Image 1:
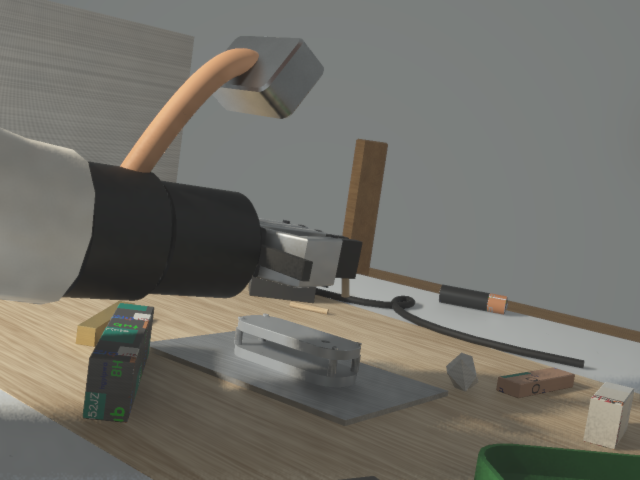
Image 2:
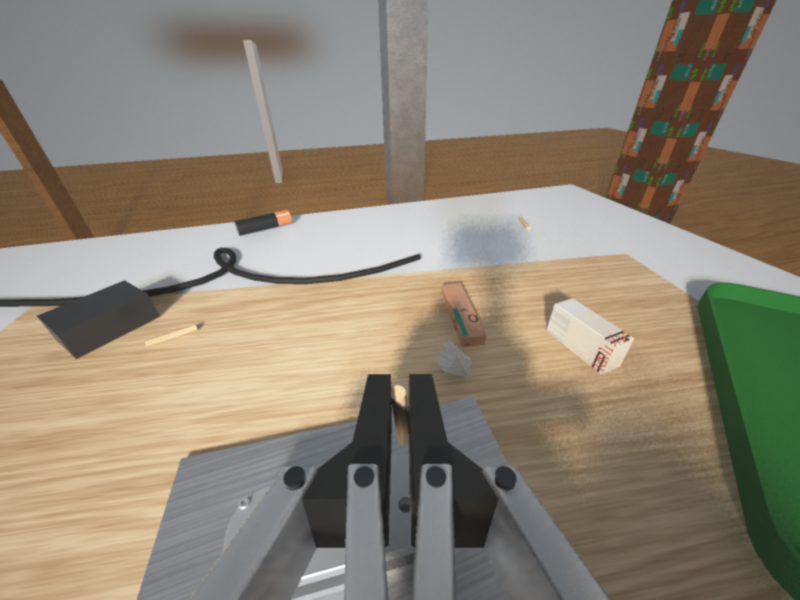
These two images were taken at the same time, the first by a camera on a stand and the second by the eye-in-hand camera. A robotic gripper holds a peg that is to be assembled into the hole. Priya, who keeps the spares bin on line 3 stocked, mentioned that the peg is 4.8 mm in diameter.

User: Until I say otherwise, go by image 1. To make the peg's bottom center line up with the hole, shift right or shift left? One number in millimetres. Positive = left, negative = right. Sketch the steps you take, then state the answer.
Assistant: Bottom at (345, 296), hole at (325, 341)
Gap along the axis ≈ 28.0 mm
Pushed straight in, it lands at (339, 341)
Its miss has a component of 13.1 px right
Scale that way ≈ 1.64 px/mm
Offset = 13.1 / 1.64 = 8.0 mm
Answer: 8.0
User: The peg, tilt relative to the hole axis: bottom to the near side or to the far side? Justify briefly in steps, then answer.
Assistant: If it were straight, the peg would be seen about 80° from end-on
It's seen about 76° from end-on
Its tail end leans 80 - 76 = 4° to the near side, so its bottom points to the far side
Answer: far side
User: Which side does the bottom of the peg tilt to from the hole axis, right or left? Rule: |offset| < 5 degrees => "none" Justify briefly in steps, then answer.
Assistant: Bottom at (345, 296)
10 mm back along its center line: (345, 280)
If it were straight, that would be at (348, 280)
The difference has a component of 2.8 px left
At about 1.65 px/mm, that's 2.8 / 1.65 = 1.7 mm
Its tail end leans asin(1.7 / 10) = 10° that way, so its bottom points right
Answer: right
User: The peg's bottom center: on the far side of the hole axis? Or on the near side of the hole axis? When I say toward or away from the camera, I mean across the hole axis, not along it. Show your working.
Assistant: Image 1: bottom at (345, 296), hole at (325, 341)
Image 2: bottom at (404, 438), hole at (405, 504)
Let g be the gap along the axis, d the offset away from image 1's camera, and s the offset to the right in image 1
s ≈ 8.0 mm
In image 1 it looks 28.9 mm out along the axis: 0.97 g + 0.22 d = 28.9
In image 2 it looks -0.1 mm across the axis (right is positive): -0.74 d + 0.67 s = -0.1
Solving: g = 28.1 mm, d = 7.4 mm
Answer: far side
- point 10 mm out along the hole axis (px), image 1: (328, 325)
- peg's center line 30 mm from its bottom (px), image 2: (398, 398)
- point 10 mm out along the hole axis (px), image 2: (405, 492)
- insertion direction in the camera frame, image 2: [0.02, 0.82, 0.58]
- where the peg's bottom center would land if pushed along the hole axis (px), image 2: (404, 476)
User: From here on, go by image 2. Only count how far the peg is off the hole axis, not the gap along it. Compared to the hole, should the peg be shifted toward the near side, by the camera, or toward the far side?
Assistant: Toward the near side, 10.8 mm.
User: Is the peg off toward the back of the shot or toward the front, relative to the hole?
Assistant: Toward the back
